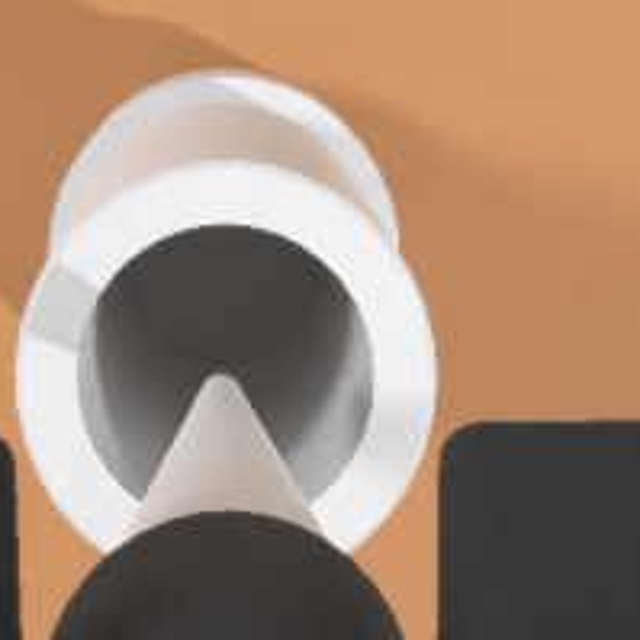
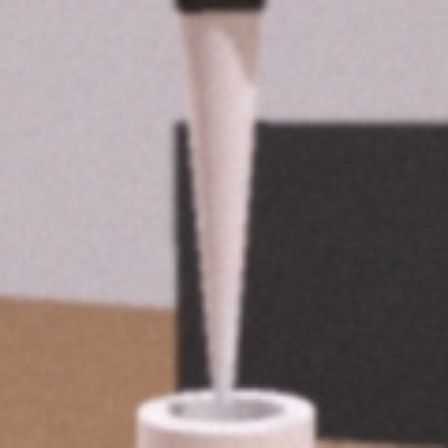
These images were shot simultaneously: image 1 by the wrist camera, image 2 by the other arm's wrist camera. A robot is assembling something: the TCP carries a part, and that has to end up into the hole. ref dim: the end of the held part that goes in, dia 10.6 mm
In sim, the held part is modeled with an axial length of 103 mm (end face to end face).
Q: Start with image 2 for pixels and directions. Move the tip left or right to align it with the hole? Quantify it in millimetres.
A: Right, 0.4 mm

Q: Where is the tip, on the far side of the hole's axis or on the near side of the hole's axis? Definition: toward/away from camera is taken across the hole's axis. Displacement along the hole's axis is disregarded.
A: Near side

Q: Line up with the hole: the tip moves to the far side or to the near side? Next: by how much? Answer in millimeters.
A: Far side, 0.7 mm

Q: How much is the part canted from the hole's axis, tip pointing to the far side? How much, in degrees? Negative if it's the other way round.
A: 0

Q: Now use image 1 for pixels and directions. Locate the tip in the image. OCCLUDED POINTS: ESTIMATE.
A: (220, 394)

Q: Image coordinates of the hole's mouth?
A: (225, 376)

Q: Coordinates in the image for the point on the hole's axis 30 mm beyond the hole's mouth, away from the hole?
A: (227, 506)

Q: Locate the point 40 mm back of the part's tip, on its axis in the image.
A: (225, 601)

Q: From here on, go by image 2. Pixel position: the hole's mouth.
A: (225, 409)

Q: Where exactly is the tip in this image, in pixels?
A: (222, 403)

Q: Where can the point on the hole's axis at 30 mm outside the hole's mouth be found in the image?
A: (224, 183)

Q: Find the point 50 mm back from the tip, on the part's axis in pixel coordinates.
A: (220, 21)

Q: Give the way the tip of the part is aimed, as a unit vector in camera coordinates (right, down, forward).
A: [0.01, 1.00, -0.03]

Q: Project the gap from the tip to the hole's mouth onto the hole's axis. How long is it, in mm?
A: 1.0 mm

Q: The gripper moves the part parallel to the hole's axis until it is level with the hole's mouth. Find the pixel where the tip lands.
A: (222, 410)

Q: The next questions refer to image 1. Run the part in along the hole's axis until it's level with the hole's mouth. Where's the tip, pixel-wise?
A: (220, 391)

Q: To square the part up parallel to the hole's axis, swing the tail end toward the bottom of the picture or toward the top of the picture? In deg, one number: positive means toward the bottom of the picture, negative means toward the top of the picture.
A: 0
